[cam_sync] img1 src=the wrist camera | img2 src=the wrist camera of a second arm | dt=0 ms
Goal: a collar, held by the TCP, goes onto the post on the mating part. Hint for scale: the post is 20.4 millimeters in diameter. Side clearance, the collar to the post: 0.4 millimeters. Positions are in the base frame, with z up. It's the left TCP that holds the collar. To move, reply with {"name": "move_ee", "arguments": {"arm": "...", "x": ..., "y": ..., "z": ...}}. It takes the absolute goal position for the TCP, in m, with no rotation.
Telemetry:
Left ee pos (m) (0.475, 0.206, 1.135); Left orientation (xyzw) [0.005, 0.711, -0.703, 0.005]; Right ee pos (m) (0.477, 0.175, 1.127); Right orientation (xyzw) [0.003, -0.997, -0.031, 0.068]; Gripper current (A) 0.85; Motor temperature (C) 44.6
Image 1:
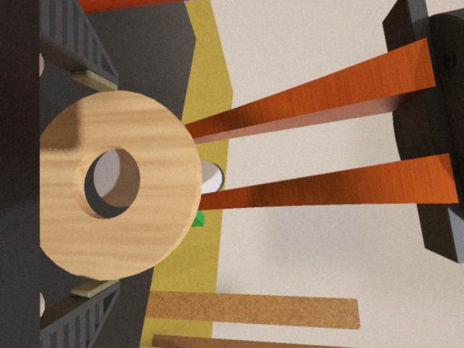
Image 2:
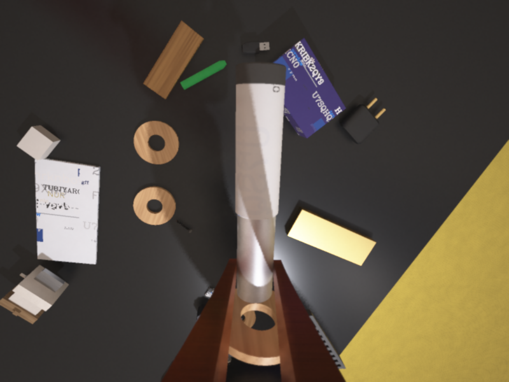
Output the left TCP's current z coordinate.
1.135

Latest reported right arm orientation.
[0.003, -0.997, -0.031, 0.068]

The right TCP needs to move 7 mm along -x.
{"name": "move_ee", "arguments": {"arm": "right", "x": 0.470, "y": 0.175, "z": 1.127}}
